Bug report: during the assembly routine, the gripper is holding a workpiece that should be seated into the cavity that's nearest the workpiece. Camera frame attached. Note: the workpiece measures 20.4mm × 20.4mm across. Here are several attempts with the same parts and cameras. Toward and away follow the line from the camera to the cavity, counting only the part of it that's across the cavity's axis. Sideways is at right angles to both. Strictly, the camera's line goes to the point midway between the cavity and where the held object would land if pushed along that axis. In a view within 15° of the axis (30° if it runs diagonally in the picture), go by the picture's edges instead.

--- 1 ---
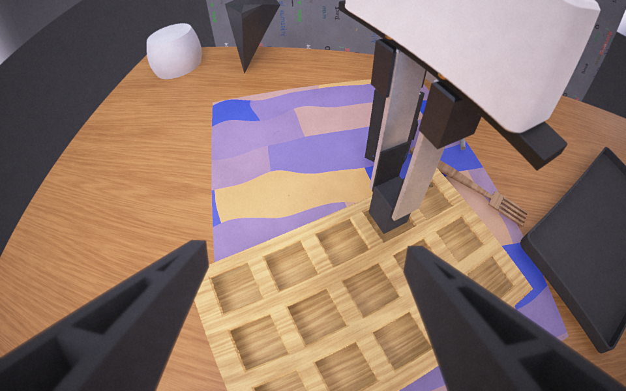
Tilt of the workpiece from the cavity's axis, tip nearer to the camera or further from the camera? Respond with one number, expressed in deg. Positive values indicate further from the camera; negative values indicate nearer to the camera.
1

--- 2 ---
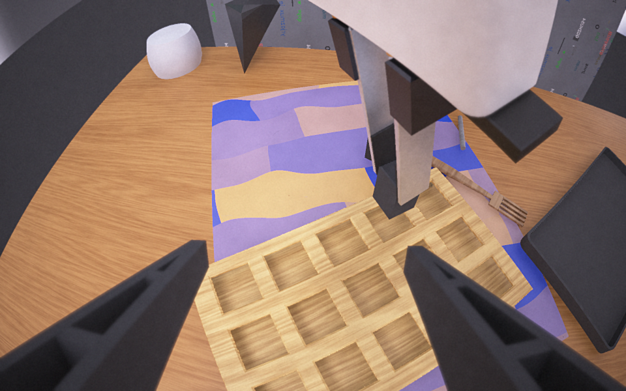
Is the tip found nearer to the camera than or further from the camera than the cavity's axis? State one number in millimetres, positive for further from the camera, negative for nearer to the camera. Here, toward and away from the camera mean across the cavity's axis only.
-1.7
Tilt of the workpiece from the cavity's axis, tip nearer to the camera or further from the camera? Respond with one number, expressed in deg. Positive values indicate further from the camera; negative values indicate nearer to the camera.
0

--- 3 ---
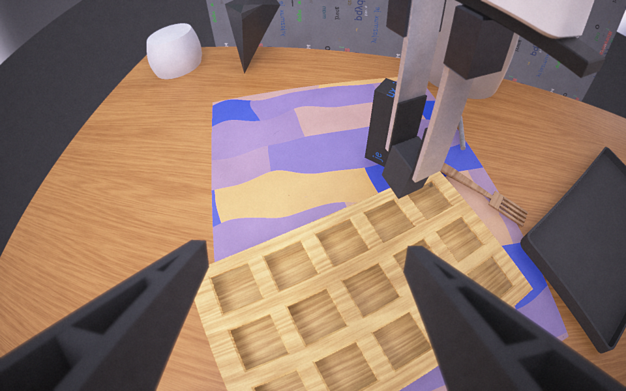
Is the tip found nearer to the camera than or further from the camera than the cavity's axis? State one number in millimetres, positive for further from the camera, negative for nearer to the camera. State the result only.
9.9
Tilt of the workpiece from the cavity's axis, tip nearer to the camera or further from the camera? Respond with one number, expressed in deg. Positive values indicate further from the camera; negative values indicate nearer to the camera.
4

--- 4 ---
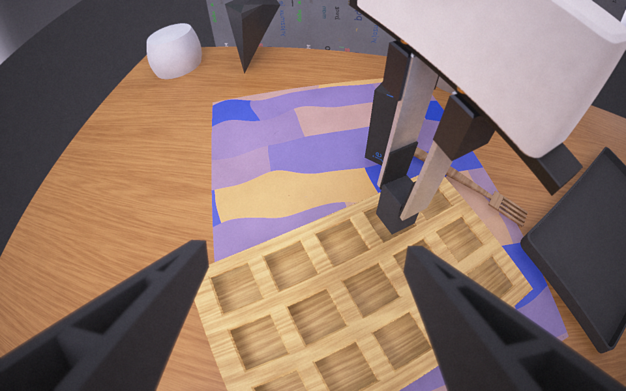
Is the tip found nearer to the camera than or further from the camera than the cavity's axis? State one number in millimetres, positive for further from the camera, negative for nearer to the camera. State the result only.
-0.9
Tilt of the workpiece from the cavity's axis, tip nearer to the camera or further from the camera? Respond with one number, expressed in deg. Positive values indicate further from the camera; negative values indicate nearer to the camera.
-4

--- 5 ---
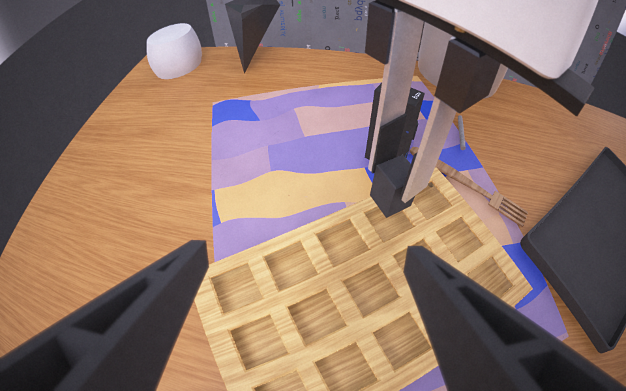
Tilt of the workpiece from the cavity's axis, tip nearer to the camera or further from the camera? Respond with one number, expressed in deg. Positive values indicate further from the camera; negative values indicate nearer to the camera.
0

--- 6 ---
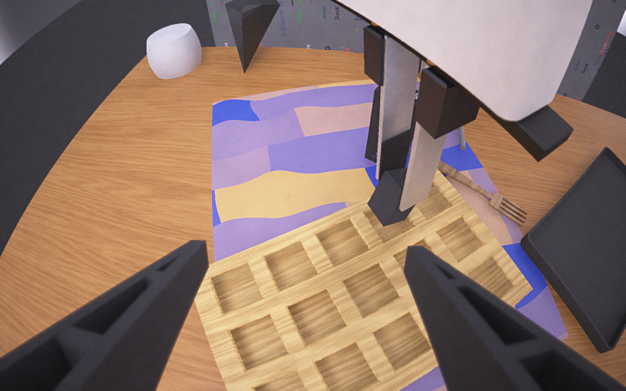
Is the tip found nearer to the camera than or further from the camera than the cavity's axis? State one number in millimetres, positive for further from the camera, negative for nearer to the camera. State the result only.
-4.8
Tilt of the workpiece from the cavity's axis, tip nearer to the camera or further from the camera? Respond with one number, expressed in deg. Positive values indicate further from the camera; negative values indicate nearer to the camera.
-14

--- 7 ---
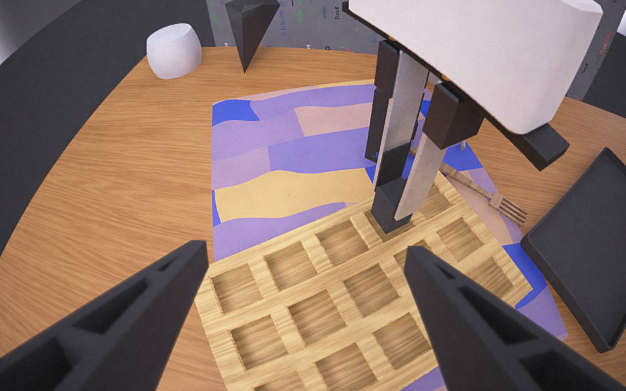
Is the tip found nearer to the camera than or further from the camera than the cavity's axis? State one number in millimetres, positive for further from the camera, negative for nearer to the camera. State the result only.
0.0
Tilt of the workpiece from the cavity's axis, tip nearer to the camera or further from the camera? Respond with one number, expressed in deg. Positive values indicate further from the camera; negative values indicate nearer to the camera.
0

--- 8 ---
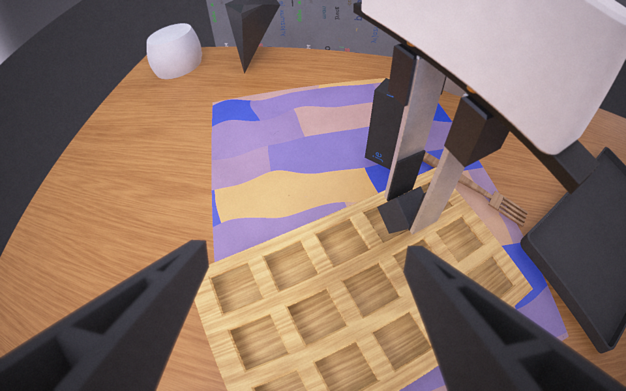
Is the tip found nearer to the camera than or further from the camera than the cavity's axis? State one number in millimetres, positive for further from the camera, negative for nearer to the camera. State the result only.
-0.2
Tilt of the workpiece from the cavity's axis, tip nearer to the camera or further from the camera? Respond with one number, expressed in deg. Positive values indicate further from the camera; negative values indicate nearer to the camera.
17
